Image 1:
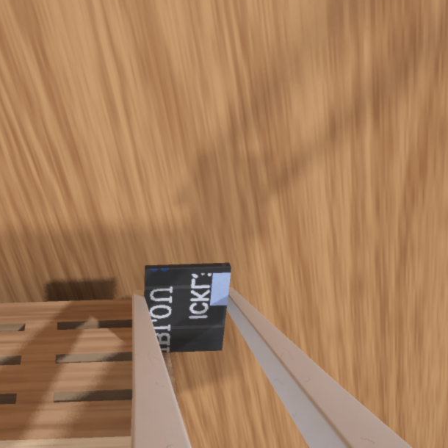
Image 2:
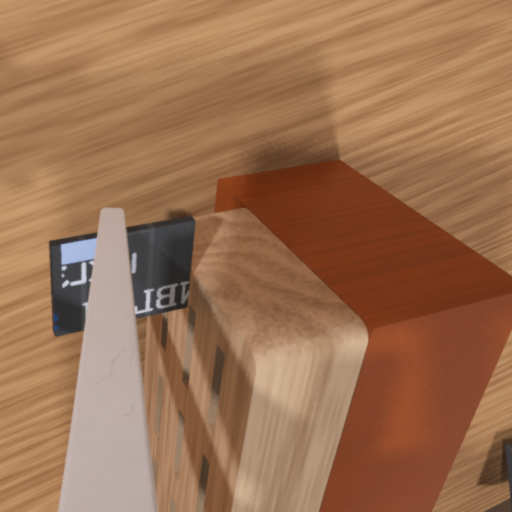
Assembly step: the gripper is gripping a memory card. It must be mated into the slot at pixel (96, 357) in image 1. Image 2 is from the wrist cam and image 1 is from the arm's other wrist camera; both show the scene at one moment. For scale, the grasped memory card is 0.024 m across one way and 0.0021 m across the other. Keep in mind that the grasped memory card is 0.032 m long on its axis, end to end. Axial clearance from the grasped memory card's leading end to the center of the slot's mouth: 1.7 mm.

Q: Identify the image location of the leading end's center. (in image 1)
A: [182, 349]
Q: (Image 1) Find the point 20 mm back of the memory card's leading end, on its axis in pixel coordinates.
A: [185, 299]
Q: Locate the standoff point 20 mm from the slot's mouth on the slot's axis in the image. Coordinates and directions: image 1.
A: [95, 307]
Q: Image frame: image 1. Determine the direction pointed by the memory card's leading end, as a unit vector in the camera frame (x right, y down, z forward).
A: [0.03, 0.89, 0.46]
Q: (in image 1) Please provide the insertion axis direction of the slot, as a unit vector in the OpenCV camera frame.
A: [0.03, 0.89, 0.46]
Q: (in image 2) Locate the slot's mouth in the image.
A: [188, 349]
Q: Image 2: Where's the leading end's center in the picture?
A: [189, 263]
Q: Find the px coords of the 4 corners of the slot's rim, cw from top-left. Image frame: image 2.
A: [189, 304], [196, 313], [188, 391], [181, 380]
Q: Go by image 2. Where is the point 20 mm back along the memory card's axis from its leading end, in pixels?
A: [105, 280]
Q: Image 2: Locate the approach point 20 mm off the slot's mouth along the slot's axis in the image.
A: [112, 367]
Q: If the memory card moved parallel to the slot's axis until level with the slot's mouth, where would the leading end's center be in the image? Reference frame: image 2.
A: [196, 261]
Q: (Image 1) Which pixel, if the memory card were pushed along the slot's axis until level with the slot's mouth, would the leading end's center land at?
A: [181, 354]
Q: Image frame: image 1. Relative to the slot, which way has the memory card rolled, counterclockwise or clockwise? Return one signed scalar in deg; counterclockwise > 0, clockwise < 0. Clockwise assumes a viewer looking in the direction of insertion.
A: 0
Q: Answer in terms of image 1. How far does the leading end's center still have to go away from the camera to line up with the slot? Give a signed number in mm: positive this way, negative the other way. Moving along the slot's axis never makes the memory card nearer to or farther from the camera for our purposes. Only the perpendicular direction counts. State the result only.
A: -3.1
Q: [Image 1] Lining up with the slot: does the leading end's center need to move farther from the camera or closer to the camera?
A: Closer
